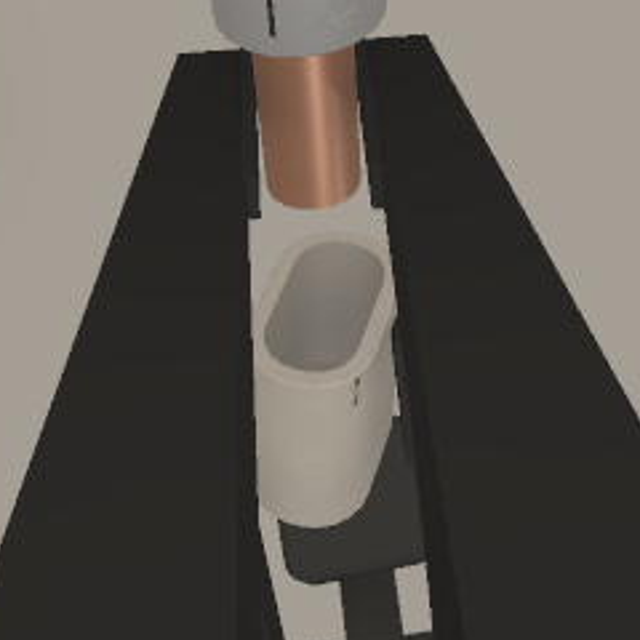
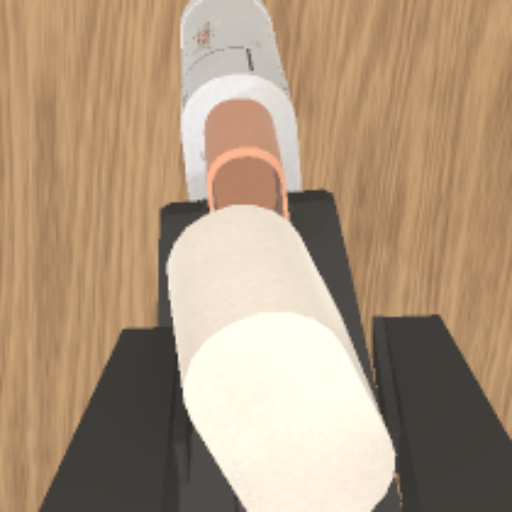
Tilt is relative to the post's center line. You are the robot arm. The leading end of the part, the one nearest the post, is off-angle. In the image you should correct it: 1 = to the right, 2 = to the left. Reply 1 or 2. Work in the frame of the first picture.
2
